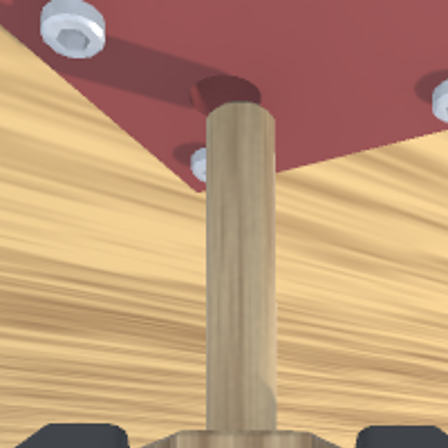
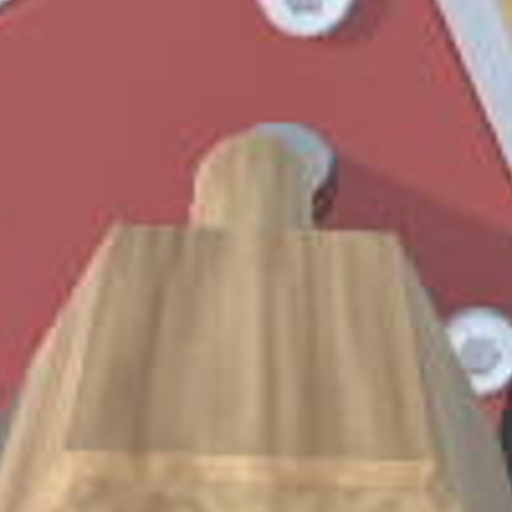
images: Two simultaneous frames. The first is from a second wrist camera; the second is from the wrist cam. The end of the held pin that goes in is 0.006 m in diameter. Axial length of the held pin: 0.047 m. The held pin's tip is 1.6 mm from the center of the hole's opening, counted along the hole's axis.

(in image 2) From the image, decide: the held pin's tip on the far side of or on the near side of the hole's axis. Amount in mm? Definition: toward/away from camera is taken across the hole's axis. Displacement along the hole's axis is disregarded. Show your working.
Image 2: tip at (253, 186), hole at (277, 182)
Image 1: tip at (240, 118), hole at (225, 98)
Let g be the gap along the axis, d the offset away from image 2's camera, and s the offset to the right in image 2
s ≈ -1.3 mm
In image 2 it looks 0.2 mm out along the axis: 0.27 g + 0.96 d + 0.02 s = 0.2
In image 1 it looks 1.5 mm out along the axis: 0.85 g - 0.53 d + 0.03 s = 1.5
Solving: g = 1.7 mm, d = -0.2 mm
=> Near side, 0.2 mm
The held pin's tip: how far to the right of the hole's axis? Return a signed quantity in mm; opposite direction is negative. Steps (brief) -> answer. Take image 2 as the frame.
Tip at (253, 186), hole at (277, 182)
Gap along the axis ≈ 1.6 mm
Pushed straight in, it lands at (253, 178)
Its miss has a component of 24.7 px left
Scale that way ≈ 19.15 px/mm
Offset = 24.7 / 19.15 = 1.3 mm
=> -1.3
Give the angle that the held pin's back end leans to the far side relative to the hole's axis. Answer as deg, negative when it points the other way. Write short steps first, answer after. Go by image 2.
Tip at (253, 186)
30 mm back along its center line: (247, 452)
If it were straight, that would be at (254, 419)
The difference has a component of 33.6 px to the far side
At about 25.24 px/mm, that's 33.6 / 25.24 = 1.3 mm
Its back end leans asin(1.3 / 30) = 2° that way, so its tip points to the near side
=> 2
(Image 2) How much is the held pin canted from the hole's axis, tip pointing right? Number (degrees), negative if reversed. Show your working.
Tip at (253, 186)
30 mm back along its center line: (247, 452)
If it were straight, that would be at (254, 419)
The difference has a component of 8.6 px left
At about 27.43 px/mm, that's 8.6 / 27.43 = 0.3 mm
Its back end leans asin(0.3 / 30) = 1° that way, so its tip points right
=> 1
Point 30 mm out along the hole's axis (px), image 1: (223, 445)
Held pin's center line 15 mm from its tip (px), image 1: (240, 287)
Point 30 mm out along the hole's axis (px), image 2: (289, 406)
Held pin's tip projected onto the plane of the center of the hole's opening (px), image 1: (240, 99)
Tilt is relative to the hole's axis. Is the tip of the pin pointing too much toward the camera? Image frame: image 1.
No
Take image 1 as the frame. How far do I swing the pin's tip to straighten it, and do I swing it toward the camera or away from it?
3°, toward the camera
